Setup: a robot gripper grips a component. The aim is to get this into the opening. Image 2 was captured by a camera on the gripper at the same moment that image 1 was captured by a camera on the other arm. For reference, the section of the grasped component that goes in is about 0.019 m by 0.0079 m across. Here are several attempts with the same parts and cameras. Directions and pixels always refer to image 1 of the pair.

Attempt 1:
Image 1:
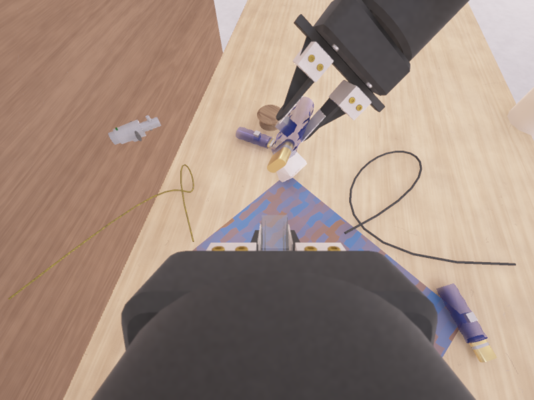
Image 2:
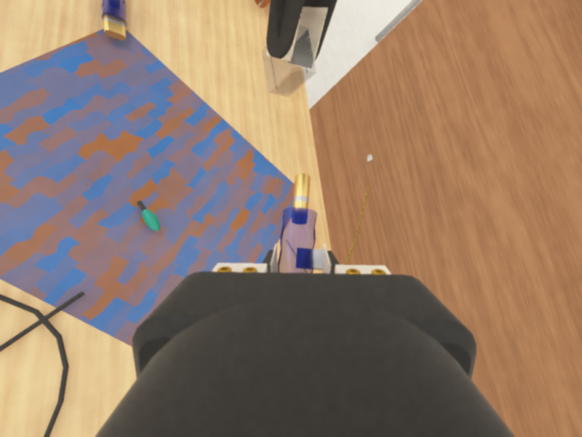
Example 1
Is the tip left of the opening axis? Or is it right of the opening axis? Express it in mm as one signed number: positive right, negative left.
1.5
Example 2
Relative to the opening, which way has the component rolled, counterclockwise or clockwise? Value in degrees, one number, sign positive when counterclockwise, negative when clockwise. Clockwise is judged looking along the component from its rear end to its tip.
38
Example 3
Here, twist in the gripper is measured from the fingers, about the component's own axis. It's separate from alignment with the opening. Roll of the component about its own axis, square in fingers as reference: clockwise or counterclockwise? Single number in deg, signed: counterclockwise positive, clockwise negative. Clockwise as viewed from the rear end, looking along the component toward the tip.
0
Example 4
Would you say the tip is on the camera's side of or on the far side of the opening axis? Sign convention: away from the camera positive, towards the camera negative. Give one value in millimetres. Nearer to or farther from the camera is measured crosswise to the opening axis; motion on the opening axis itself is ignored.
3.8
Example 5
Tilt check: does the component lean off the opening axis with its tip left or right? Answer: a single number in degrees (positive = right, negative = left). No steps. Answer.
-19
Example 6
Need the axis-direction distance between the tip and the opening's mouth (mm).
52.6 mm

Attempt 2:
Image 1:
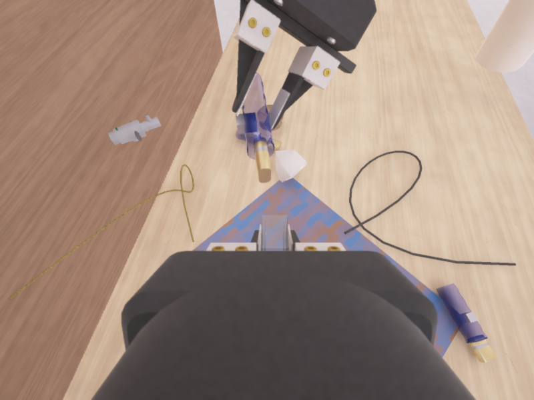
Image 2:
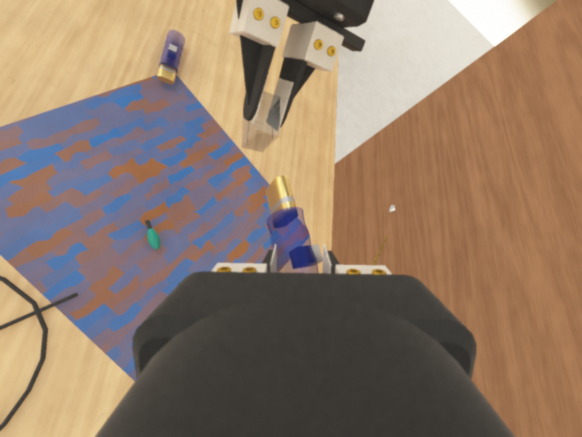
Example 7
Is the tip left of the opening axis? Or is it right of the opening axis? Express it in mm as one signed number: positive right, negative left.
-5.8
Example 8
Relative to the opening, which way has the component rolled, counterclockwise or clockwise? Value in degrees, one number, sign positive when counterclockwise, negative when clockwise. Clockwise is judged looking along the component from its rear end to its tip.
0
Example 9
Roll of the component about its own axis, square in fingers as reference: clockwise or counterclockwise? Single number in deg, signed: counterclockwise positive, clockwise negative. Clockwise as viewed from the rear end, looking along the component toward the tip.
-29
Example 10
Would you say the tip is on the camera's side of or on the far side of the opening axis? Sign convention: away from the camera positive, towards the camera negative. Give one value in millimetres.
-12.0
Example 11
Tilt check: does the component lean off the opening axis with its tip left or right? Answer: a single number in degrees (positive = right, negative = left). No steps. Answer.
9
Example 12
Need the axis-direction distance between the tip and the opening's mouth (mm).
28.3 mm

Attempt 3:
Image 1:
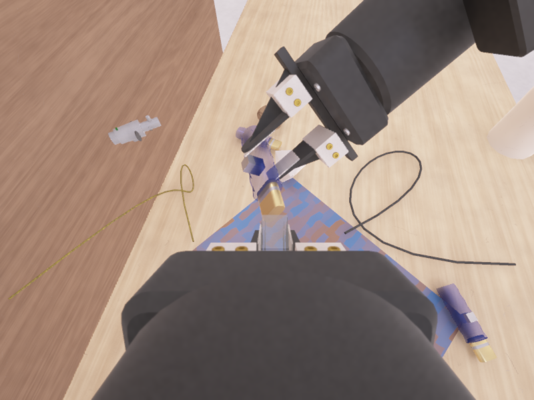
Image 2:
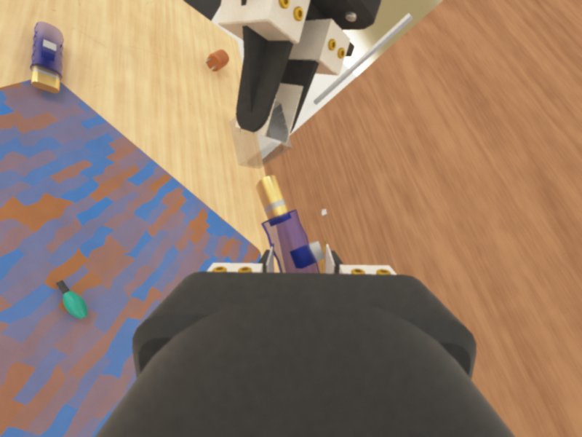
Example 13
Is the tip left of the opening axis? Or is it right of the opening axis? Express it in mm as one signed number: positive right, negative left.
-0.2
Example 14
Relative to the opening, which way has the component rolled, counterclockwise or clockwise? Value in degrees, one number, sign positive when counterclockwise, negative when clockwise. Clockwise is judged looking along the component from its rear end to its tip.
33
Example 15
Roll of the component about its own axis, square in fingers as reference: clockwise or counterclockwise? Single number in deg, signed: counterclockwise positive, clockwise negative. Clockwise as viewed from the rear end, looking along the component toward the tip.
-20
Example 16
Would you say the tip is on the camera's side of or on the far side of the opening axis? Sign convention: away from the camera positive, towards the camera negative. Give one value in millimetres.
3.9
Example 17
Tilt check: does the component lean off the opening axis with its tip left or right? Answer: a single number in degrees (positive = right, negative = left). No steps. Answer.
12
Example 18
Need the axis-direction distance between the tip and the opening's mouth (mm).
11.2 mm

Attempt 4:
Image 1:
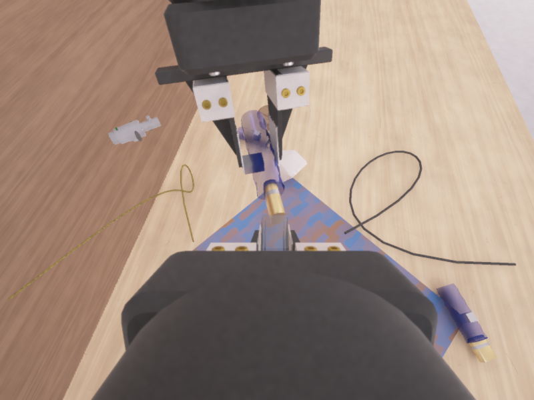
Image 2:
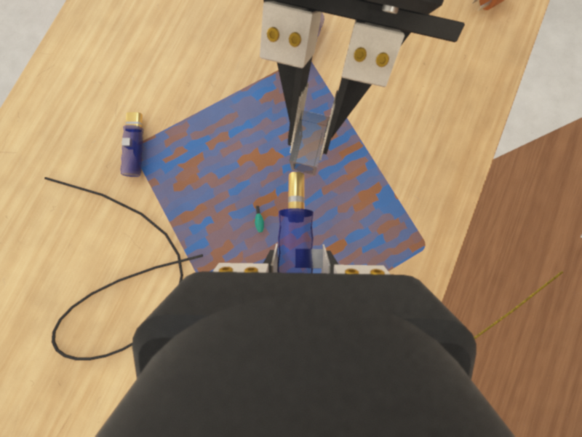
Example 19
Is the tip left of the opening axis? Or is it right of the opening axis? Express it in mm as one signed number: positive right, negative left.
2.1
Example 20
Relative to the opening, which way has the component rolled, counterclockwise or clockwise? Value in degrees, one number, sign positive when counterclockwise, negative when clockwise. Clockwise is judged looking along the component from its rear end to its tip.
0
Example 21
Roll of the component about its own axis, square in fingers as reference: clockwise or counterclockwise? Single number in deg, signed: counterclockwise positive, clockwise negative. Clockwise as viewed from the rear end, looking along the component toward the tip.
0
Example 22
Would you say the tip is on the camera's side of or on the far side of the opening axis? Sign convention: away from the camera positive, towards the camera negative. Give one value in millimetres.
0.2
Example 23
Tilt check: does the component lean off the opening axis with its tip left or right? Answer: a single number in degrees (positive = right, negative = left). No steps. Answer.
13
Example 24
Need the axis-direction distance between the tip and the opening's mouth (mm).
5.6 mm

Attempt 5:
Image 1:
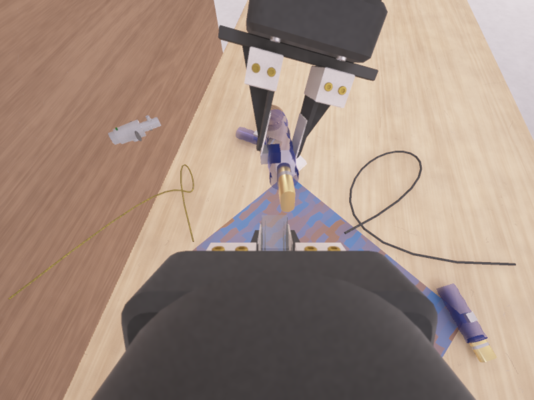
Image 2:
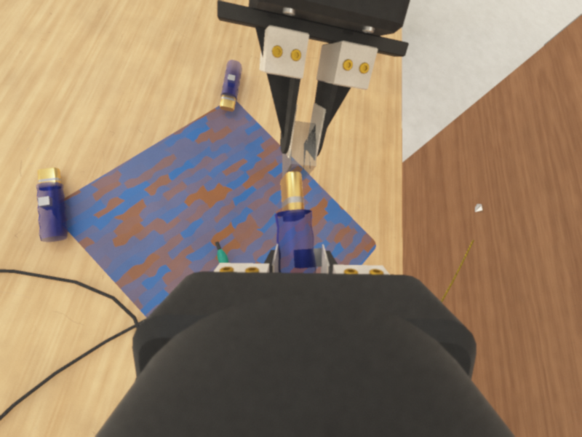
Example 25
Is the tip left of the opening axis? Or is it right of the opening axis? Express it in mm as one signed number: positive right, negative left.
8.0
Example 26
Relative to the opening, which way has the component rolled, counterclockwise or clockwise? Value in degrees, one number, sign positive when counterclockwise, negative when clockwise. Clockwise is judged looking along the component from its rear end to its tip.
-2
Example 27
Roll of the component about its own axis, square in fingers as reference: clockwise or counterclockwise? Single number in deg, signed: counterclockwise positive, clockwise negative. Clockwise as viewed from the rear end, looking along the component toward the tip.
-16
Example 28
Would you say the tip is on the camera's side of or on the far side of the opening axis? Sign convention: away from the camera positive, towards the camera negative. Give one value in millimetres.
-13.2
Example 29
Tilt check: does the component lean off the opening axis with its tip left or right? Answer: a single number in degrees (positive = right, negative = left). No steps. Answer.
5
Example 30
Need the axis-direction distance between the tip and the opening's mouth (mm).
7.5 mm
